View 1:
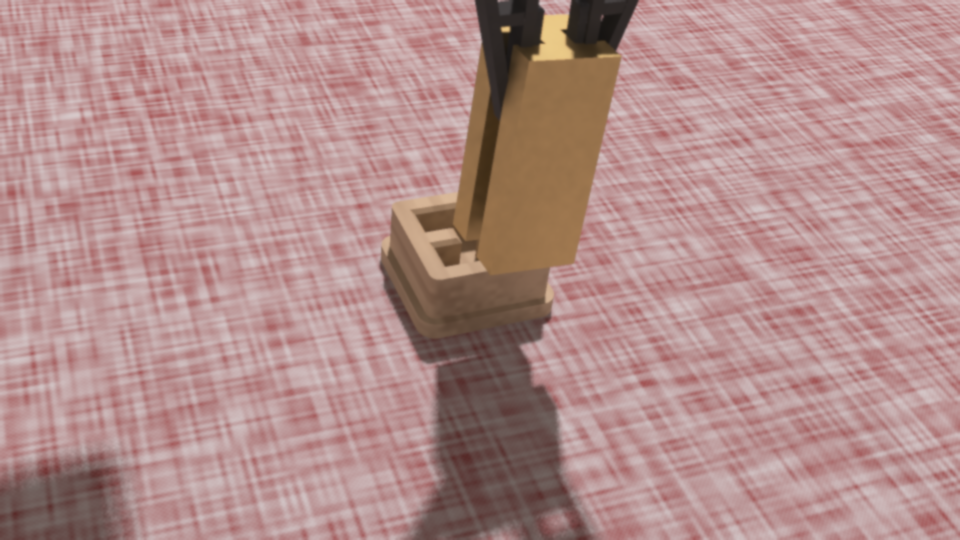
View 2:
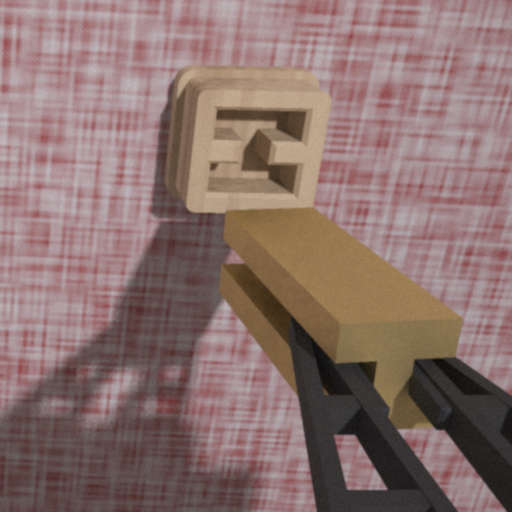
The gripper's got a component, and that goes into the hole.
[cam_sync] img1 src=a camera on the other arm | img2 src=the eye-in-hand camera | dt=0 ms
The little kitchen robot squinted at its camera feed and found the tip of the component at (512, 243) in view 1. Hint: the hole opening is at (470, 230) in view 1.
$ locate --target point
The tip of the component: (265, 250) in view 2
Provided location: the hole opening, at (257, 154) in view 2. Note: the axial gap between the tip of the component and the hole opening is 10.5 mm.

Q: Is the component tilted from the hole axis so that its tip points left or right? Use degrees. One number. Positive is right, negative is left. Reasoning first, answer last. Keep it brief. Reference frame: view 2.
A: Tip at (265, 250)
30 mm back along its center line: (333, 317)
If it were straight, that would be at (318, 326)
The difference has a component of 13.2 px right
At about 5.34 px/mm, that's 13.2 / 5.34 = 2.5 mm
Its back end leans asin(2.5 / 30) = 5° that way, so its tip points left
So: -5
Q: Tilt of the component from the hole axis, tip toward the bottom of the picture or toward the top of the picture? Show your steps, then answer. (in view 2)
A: Tip at (265, 250)
30 mm back along its center line: (333, 317)
If it were straight, that would be at (318, 326)
The difference has a component of 8.5 px toward the top of the picture
At about 4.66 px/mm, that's 8.5 / 4.66 = 1.8 mm
Its back end leans asin(1.8 / 30) = 3° that way, so its tip points toward the bottom of the picture
So: Down
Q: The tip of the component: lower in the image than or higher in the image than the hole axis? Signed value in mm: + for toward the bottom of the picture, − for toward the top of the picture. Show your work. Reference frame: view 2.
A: Tip at (265, 250), hole at (257, 154)
Gap along the axis ≈ 10.5 mm
Pushed straight in, it lands at (251, 229)
Its miss has a component of 76.0 px toward the bottom of the picture
Scale that way ≈ 3.91 px/mm
Offset = 76.0 / 3.91 = 19.4 mm
So: 19.4
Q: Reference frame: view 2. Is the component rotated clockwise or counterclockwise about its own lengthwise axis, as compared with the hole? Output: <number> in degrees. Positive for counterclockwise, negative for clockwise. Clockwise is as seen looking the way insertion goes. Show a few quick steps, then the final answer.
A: Across its tip, its midline runs from (261, 290) to (269, 208)
Matched to the hole, that would run from (260, 290) to (270, 208)
So it's rolled about 1° counterclockwise
So: 1
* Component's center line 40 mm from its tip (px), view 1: (544, 77)
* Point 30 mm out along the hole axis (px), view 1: (482, 122)
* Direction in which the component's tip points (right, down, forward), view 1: [-0.14, 0.82, 0.56]
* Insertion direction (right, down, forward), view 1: [-0.09, 0.77, 0.63]
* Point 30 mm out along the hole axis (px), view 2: (307, 208)
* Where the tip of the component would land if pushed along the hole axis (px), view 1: (507, 280)
